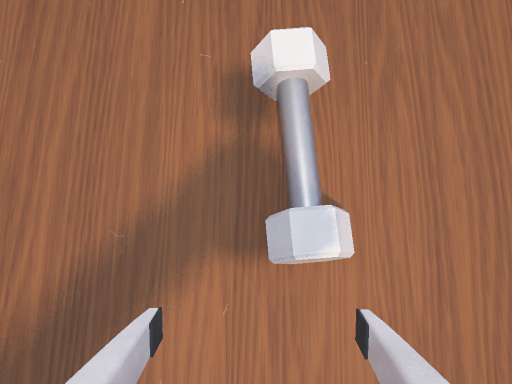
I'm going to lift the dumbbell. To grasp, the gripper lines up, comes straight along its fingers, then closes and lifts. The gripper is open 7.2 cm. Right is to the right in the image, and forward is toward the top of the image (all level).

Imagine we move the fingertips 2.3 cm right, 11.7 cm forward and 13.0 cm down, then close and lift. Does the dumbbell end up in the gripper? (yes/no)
yes

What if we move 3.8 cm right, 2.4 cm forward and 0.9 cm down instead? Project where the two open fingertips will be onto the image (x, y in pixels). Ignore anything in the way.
(262, 258) and (438, 259)

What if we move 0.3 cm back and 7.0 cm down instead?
(192, 318) and (325, 319)
